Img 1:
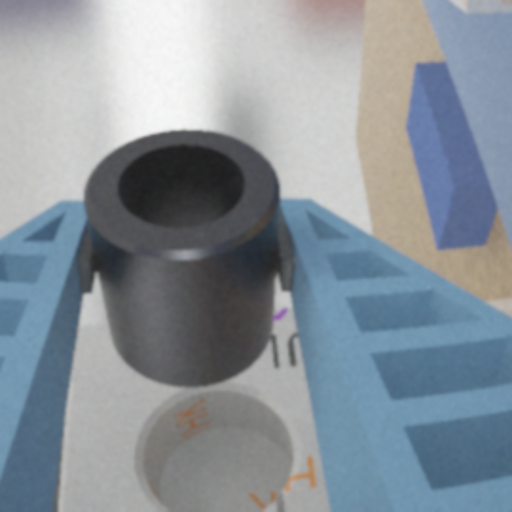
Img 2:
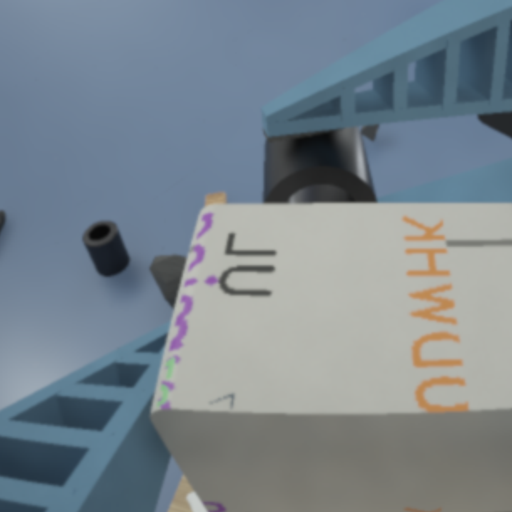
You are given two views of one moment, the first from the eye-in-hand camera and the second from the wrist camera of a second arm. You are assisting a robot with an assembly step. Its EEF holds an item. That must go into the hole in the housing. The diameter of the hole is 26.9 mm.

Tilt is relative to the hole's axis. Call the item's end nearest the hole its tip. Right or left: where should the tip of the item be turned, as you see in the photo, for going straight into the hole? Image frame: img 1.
right

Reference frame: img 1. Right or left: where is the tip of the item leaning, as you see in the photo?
left

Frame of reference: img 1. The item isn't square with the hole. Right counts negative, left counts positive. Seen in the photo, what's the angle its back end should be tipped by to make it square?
6°

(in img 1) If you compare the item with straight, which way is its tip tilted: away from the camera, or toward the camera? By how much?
Toward the camera, 5 degrees

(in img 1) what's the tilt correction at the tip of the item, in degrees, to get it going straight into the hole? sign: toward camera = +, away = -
-5°

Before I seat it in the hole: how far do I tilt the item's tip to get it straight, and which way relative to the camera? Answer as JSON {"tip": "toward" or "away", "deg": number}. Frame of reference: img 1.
{"tip": "away", "deg": 5}

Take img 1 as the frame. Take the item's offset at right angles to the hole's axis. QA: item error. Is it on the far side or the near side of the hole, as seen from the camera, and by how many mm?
Far side, 12.9 mm

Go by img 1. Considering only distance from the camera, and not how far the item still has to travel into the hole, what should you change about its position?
Move it closer to the camera

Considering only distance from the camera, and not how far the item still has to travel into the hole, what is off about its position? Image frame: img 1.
It is too far from the camera
